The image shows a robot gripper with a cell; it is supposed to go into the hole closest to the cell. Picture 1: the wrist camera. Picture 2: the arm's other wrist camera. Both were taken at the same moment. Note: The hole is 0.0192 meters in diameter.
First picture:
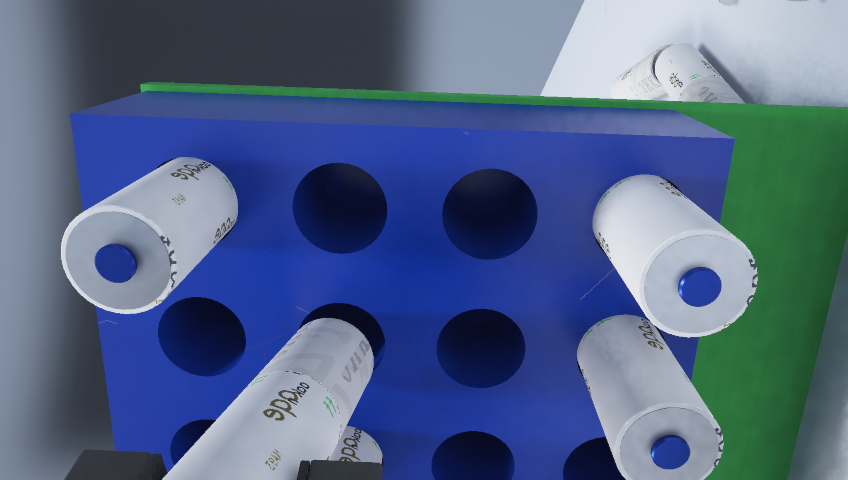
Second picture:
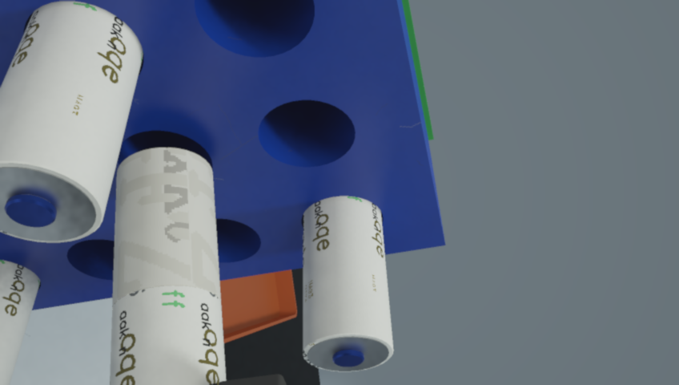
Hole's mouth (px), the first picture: (340, 343)
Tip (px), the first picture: (331, 358)
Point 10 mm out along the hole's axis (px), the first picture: (333, 366)
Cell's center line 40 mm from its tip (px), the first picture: (265, 454)
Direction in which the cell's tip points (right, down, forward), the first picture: [0.12, -0.20, 0.97]
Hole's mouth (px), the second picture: (165, 162)
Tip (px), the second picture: (165, 174)
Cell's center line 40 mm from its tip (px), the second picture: (168, 372)
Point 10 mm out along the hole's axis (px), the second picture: (158, 201)
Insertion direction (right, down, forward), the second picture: [-0.03, -0.79, 0.62]
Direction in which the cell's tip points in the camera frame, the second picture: [-0.16, -0.83, 0.53]
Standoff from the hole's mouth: 4.4 mm
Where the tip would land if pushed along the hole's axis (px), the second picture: (168, 157)
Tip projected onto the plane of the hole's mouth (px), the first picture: (334, 348)
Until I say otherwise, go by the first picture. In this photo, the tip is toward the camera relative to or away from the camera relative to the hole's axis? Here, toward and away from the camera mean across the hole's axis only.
Away
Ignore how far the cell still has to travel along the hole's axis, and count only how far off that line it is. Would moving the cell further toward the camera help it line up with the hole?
Yes
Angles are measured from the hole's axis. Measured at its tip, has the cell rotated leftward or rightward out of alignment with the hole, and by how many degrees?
Rightward, 8°
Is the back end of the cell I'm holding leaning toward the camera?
Yes.
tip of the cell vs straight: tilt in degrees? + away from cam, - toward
+5°
